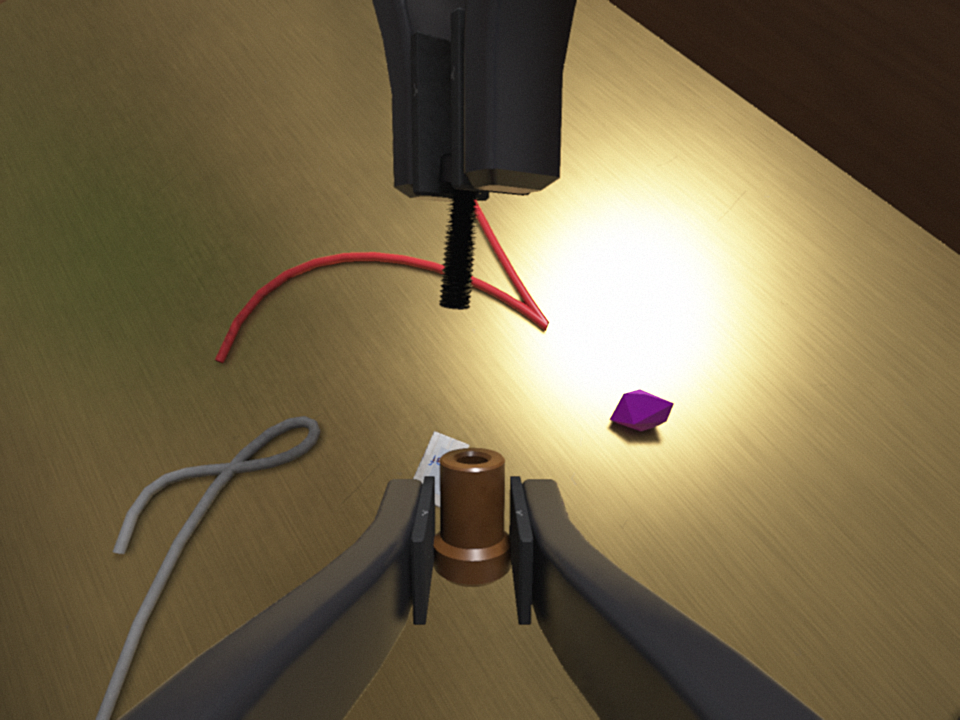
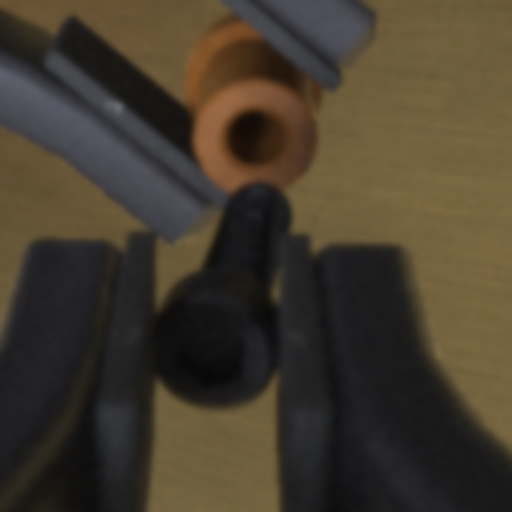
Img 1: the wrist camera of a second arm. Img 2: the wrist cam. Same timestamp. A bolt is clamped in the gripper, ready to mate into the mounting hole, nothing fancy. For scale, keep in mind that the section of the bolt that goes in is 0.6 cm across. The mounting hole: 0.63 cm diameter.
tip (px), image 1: [454, 306]
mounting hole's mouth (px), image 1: [472, 457]
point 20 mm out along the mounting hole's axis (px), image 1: [472, 358]
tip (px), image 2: [259, 212]
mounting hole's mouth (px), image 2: [256, 140]
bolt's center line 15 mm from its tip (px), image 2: [234, 287]
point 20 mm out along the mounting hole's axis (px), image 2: [259, 214]
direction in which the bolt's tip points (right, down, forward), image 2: [0.14, -0.21, 0.97]
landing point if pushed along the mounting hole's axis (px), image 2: [255, 100]
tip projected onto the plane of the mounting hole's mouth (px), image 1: [455, 462]

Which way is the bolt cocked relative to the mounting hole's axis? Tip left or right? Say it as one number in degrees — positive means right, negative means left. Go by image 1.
-5

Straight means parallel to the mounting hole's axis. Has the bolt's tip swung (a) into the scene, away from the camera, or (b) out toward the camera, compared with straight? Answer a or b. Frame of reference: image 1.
a

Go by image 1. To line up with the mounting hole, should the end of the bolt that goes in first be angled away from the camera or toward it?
toward

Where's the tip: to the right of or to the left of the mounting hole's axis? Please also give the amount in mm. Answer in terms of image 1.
left, 3.3 mm

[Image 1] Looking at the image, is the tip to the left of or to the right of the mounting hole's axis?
left

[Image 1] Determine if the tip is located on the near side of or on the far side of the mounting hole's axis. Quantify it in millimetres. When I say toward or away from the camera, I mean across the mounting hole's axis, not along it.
near side, 2.9 mm

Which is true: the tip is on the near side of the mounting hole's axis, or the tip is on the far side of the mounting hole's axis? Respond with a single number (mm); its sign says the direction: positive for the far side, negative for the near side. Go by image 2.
-4.4
